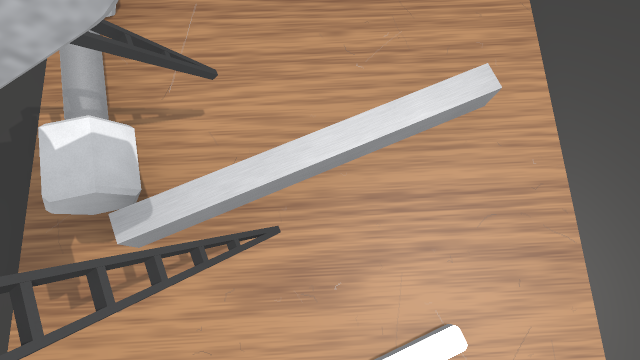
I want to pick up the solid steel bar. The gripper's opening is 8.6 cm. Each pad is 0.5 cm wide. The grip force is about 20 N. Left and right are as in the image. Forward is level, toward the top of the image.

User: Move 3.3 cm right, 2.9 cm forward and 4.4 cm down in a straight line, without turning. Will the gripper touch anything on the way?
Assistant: No
